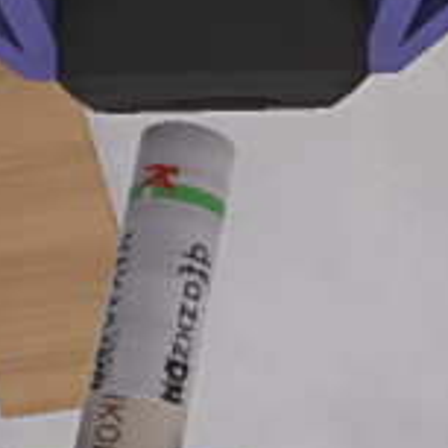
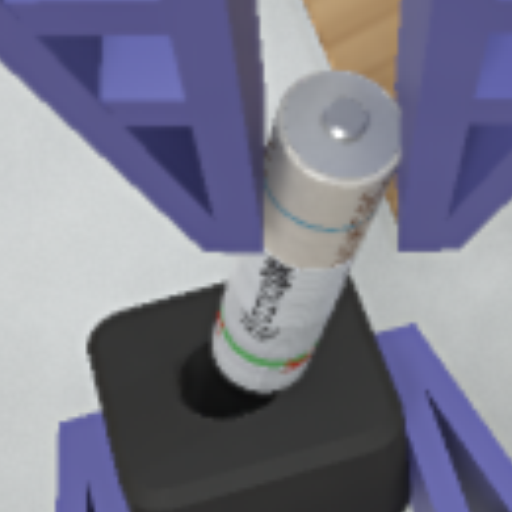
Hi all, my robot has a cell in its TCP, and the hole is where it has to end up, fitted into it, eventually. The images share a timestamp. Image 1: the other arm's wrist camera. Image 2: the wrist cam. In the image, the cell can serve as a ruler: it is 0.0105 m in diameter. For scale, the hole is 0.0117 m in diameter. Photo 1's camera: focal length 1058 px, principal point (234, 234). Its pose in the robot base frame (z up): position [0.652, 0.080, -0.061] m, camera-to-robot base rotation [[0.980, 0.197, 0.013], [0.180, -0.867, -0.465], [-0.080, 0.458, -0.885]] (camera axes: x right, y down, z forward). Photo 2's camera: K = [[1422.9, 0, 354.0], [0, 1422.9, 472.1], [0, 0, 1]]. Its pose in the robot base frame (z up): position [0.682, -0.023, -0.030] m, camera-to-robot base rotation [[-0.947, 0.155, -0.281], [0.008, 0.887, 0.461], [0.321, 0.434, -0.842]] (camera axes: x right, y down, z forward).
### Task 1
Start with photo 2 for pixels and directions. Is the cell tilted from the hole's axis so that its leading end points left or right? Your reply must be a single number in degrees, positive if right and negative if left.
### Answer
-13
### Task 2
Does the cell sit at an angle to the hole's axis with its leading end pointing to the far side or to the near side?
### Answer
Far side
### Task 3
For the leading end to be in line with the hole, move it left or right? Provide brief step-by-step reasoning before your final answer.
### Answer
Leading end at (260, 347), hole at (229, 373)
Gap along the axis ≈ 4.1 mm
Pushed straight in, it lands at (266, 371)
Its miss has a component of 35.8 px right
Scale that way ≈ 9.15 px/mm
Offset = 35.8 / 9.15 = 3.9 mm
Final answer: Left
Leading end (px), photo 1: (189, 140)
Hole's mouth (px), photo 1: (224, 102)
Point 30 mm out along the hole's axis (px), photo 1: (230, 375)
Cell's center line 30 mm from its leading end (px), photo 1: (135, 414)
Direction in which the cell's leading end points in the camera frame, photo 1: [0.17, -0.94, 0.30]
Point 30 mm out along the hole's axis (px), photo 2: (180, 171)
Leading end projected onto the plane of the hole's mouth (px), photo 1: (188, 102)
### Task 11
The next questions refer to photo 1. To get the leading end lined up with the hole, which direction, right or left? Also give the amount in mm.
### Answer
Right, 3.9 mm
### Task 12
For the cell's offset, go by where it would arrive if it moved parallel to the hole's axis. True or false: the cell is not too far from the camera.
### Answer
True
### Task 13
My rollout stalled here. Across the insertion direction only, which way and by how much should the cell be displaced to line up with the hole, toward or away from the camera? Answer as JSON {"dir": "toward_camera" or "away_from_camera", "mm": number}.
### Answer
{"dir": "away_from_camera", "mm": 1.0}
